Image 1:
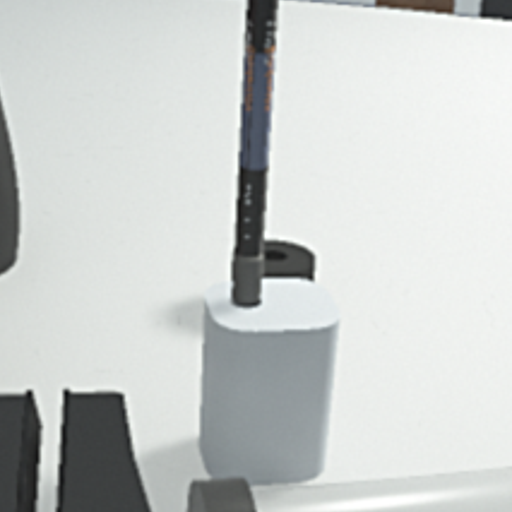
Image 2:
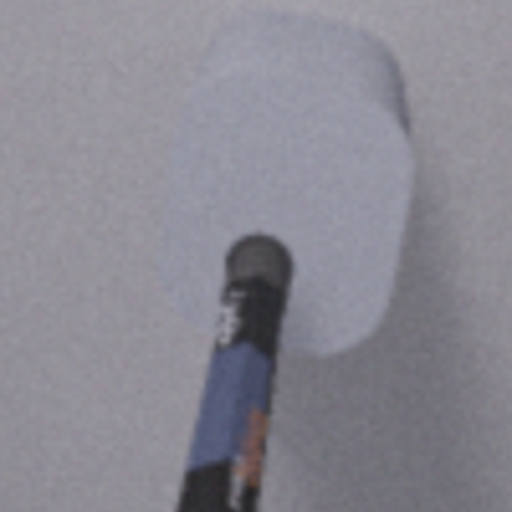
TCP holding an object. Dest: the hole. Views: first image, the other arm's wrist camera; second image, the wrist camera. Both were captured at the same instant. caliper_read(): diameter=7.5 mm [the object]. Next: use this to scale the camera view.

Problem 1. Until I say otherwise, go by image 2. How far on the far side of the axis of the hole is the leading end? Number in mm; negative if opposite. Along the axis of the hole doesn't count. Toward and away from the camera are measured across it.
0
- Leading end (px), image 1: (245, 300)
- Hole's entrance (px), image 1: (245, 301)
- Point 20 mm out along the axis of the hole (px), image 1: (249, 226)
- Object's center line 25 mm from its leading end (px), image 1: (251, 207)
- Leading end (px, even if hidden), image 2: (260, 268)
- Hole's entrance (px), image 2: (259, 267)
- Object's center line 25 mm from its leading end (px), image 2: (247, 339)
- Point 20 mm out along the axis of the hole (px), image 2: (250, 323)
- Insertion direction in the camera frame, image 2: [-0.03, -0.50, 0.86]
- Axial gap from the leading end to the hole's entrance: 0 mm
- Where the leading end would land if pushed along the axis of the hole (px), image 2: (260, 267)
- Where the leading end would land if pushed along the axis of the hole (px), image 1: (245, 301)
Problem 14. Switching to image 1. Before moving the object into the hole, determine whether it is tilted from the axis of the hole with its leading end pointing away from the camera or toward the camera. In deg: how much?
0°
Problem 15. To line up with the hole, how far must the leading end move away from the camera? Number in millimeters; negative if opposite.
0
